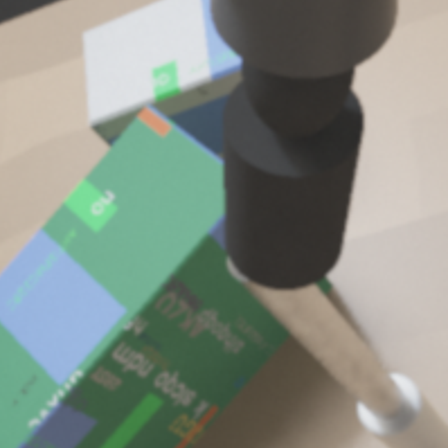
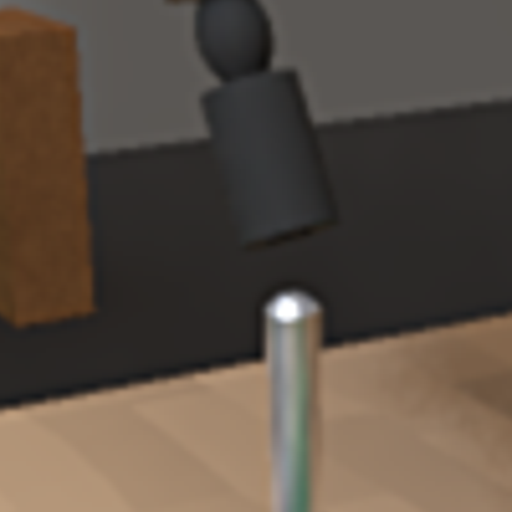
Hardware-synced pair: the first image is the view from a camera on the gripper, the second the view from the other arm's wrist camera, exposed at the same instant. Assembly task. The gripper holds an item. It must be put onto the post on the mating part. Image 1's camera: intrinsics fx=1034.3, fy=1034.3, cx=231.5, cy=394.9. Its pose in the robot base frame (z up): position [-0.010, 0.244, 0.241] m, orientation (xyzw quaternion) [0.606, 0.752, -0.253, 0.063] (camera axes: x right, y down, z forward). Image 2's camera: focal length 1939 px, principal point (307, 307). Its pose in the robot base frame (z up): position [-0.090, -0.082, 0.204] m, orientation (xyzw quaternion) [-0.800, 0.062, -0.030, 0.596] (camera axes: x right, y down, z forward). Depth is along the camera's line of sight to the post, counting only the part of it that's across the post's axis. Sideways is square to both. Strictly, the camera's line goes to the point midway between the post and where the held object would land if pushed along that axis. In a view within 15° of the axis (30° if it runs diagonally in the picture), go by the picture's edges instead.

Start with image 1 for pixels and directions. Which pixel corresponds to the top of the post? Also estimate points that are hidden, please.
(248, 249)
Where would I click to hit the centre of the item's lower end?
(283, 240)
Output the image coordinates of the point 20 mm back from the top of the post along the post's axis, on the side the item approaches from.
(181, 176)
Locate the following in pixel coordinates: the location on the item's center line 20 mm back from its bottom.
(292, 136)
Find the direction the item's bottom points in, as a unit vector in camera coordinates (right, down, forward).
[0.00, 0.42, 0.91]
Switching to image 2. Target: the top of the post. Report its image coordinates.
(291, 297)
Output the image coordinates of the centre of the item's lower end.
(291, 236)
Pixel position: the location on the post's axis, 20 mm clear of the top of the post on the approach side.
(287, 158)
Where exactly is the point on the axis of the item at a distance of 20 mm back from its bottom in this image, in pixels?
(253, 104)
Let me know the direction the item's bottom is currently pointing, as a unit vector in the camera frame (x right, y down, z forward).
[0.27, 0.96, -0.05]
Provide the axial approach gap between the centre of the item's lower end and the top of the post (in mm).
7
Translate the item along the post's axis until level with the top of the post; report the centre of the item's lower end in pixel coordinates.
(292, 280)
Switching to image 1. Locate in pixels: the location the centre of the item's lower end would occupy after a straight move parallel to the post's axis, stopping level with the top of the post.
(302, 262)
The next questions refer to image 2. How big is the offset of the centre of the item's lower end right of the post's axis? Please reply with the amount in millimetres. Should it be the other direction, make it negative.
0
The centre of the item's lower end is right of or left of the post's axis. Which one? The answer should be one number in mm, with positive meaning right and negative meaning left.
0
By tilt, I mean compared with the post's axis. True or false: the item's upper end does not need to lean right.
false
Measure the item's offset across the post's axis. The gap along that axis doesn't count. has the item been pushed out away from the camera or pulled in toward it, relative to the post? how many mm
pushed out away from the camera, 8 mm
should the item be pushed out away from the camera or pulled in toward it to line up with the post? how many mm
pulled in toward the camera, 8 mm
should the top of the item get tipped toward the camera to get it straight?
yes
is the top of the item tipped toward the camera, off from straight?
no
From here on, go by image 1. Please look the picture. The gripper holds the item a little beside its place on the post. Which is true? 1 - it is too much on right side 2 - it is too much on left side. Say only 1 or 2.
1
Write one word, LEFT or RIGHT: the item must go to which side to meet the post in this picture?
LEFT
